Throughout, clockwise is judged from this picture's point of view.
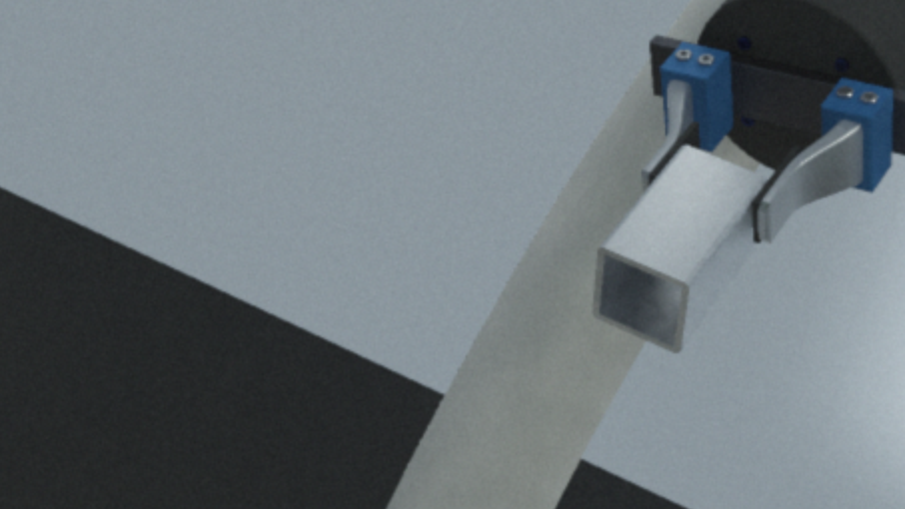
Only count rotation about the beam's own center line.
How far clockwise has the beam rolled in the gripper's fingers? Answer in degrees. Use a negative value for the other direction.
10
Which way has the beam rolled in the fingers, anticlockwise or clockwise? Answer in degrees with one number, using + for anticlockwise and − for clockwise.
-10
